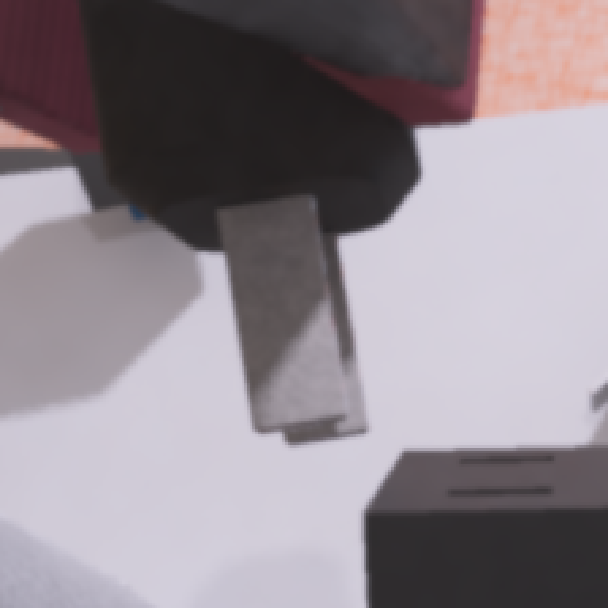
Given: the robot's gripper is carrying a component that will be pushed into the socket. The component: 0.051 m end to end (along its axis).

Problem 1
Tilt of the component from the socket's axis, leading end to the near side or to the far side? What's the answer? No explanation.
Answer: near side
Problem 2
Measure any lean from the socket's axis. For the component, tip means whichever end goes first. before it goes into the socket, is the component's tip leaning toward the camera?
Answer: yes
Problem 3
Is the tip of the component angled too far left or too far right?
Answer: Too far right
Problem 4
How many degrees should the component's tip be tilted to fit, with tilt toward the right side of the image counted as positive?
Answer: -7°
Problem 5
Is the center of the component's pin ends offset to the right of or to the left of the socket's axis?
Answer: left
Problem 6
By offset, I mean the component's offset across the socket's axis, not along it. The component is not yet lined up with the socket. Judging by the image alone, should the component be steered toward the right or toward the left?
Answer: Toward the right
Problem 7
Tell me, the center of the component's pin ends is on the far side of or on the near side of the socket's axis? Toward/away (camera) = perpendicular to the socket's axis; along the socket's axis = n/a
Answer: far side
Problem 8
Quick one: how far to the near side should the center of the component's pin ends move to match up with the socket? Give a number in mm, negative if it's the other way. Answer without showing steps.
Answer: 2.7
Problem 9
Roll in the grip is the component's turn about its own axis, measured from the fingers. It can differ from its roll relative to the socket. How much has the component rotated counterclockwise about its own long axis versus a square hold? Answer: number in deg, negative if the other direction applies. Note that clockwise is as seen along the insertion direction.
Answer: 27
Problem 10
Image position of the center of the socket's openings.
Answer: (503, 474)
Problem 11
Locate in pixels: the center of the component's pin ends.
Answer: (316, 434)
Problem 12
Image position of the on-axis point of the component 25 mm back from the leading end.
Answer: (259, 92)
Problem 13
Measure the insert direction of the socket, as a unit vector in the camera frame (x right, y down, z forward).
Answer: [0.02, 0.99, 0.16]
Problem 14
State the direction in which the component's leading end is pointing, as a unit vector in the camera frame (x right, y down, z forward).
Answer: [0.17, 0.98, -0.05]
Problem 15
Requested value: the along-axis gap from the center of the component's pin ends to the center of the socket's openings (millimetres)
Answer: 3.0 mm
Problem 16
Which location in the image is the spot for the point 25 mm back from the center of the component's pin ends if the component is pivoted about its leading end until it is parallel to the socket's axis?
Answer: (297, 73)
